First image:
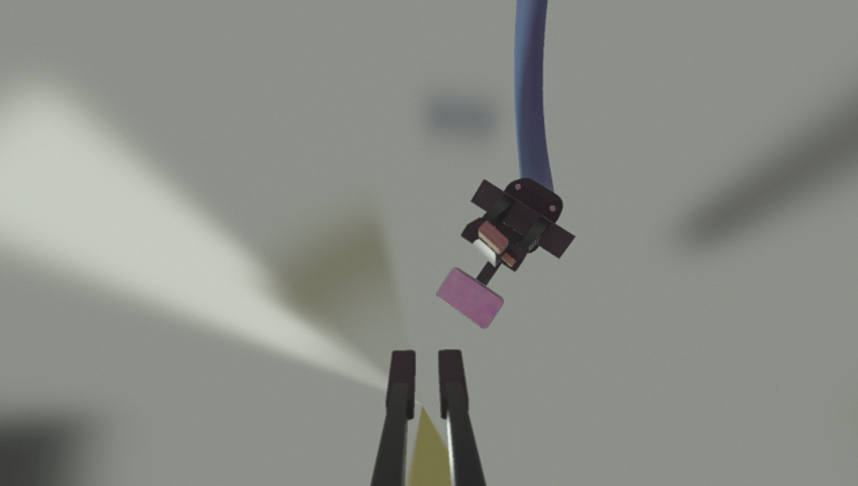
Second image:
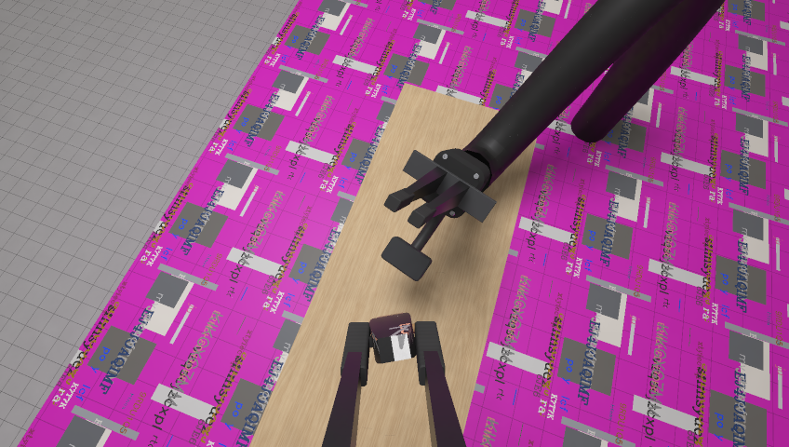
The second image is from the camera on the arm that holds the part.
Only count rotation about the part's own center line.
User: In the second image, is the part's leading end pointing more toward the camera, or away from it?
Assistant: away
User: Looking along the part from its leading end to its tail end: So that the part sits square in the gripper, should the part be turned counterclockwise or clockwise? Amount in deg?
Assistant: counterclockwise, 9°
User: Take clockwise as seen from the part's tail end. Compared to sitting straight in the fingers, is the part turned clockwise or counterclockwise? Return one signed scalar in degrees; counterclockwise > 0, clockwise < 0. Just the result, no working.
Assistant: 9
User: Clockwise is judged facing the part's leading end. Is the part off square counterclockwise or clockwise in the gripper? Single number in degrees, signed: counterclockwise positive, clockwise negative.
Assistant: -9
